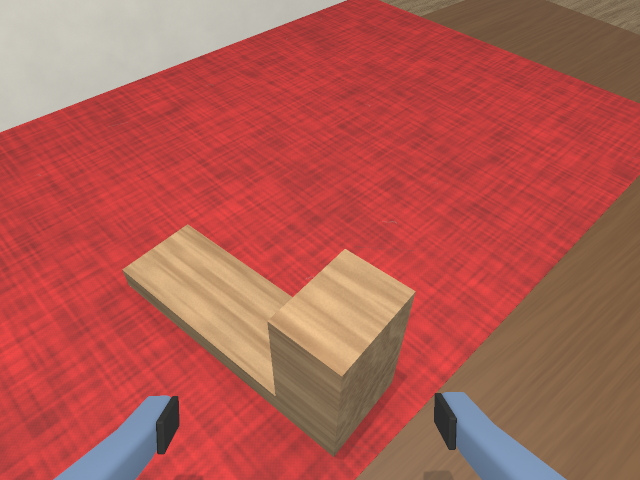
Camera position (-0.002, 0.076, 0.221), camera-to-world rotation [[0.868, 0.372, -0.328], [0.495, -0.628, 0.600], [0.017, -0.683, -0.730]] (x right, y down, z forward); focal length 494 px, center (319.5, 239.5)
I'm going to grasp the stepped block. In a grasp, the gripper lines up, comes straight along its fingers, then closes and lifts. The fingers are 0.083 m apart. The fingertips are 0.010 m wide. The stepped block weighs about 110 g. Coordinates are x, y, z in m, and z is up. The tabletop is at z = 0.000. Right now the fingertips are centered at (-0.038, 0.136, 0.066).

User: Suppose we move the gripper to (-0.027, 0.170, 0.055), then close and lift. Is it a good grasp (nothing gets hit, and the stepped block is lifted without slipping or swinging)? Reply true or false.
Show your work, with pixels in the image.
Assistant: Open fingertips: (268, 360) and (488, 357)
Their height above the table: 0.055 m
Way in: clear.
The fingers overlap it by 0.024 m from their tips.
They only catch its edge, so the first finger pushes it aside.
Answer: false

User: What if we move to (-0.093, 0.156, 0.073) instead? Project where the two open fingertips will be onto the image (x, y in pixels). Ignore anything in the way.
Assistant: (97, 286) and (319, 284)

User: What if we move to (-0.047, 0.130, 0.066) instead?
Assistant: (145, 409) and (400, 406)

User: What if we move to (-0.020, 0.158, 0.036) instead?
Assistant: (270, 417) and (484, 414)

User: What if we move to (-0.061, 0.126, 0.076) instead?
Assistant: (97, 385) and (361, 382)
